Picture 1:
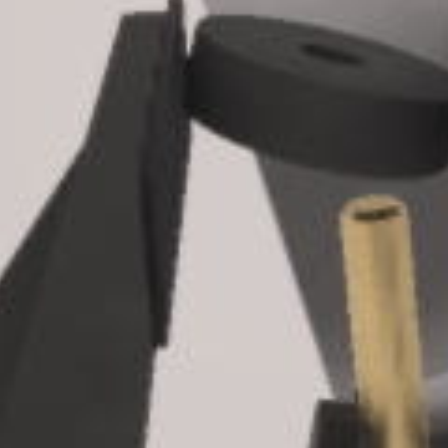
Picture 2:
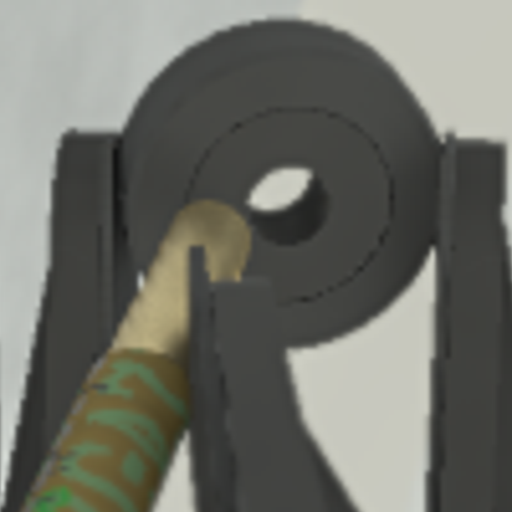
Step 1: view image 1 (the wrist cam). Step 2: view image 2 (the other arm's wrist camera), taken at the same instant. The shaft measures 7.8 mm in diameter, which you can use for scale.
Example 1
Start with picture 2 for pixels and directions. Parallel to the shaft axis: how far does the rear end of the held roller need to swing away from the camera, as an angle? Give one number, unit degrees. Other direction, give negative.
-7.1
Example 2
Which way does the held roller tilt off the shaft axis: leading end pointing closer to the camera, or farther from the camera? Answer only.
closer
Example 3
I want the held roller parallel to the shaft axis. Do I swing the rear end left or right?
right
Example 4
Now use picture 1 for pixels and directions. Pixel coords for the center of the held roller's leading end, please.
(313, 134)
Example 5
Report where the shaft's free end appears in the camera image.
(372, 203)
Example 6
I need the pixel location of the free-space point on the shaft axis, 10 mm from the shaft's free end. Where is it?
(364, 119)
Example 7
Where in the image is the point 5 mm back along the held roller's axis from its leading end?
(323, 93)
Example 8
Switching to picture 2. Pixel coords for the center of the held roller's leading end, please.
(289, 207)
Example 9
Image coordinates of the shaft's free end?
(211, 235)
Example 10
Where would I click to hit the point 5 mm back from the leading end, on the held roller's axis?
(279, 188)
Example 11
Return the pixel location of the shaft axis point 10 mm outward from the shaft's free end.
(229, 195)
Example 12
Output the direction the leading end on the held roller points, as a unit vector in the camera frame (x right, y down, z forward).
[0.11, 0.47, -0.88]
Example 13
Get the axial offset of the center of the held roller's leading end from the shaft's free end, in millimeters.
9
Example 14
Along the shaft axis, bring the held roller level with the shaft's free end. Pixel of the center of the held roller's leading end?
(275, 243)
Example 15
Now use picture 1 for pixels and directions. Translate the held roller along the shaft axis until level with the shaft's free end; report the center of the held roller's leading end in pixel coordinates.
(321, 209)
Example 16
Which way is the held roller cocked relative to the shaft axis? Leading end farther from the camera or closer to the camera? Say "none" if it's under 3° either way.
none
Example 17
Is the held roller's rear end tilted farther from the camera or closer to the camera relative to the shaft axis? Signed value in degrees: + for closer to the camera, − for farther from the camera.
0.2
